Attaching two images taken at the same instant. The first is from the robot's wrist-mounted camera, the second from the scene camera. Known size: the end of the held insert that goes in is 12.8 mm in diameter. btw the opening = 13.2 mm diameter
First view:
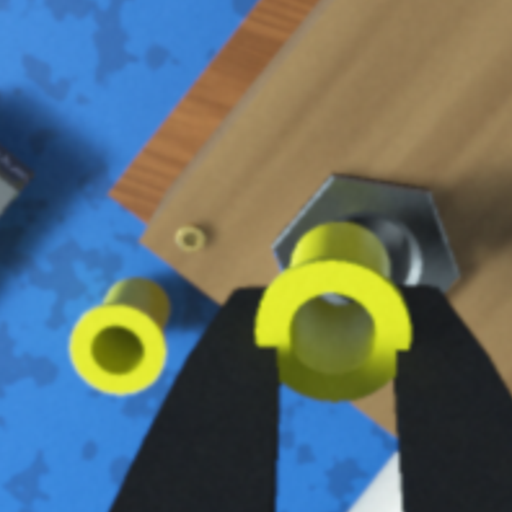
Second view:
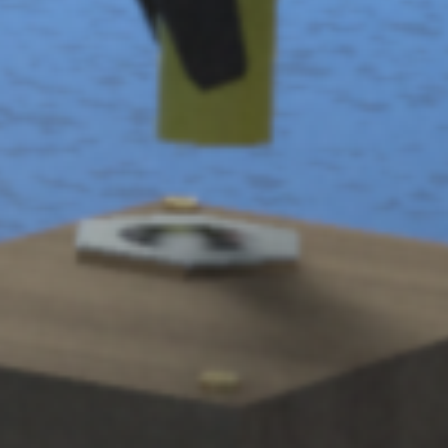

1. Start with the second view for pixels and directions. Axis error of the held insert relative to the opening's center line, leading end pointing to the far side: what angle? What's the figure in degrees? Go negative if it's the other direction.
-3
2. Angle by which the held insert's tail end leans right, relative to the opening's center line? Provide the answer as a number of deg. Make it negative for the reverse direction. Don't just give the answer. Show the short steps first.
Leading end at (214, 139)
10 mm back along its center line: (217, 49)
If it were straight, that would be at (219, 49)
The difference has a component of 1.8 px left
At about 9.31 px/mm, that's 1.8 / 9.31 = 0.2 mm
Its tail end leans asin(0.2 / 10) = 1° that way, so its leading end points right
So: -1
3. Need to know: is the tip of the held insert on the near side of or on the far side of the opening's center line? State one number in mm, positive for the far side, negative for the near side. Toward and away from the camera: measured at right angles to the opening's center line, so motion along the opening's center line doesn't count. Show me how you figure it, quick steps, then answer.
The second view: leading end at (214, 139), opening at (188, 237)
The first view: leading end at (340, 268), opening at (365, 263)
Let g be the gap along the axis, d the offset away from the second view's camera, and s the offset to the right in the second view
s ≈ 2.2 mm
In the second view it looks 10.7 mm out along the axis: 0.98 g + 0.2 d = 10.7
In the first view it looks -3.4 mm across the axis (right is positive): -0.96 d + 0.26 s = -3.4
Solving: g = 10.1 mm, d = 4.1 mm
So: 4.1
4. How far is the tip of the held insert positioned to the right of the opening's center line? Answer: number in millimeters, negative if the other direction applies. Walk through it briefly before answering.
Leading end at (214, 139), opening at (188, 237)
Gap along the axis ≈ 10.1 mm
Pushed straight in, it lands at (209, 230)
Its miss has a component of 20.4 px right
Scale that way ≈ 9.31 px/mm
Offset = 20.4 / 9.31 = 2.2 mm
So: 2.2
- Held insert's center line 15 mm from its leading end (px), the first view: (335, 312)
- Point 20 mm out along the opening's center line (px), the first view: (371, 317)
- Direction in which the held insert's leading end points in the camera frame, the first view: [0.11, -0.29, 0.95]
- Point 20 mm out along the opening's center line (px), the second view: (198, 55)
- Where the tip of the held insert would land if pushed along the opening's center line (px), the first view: (339, 244)
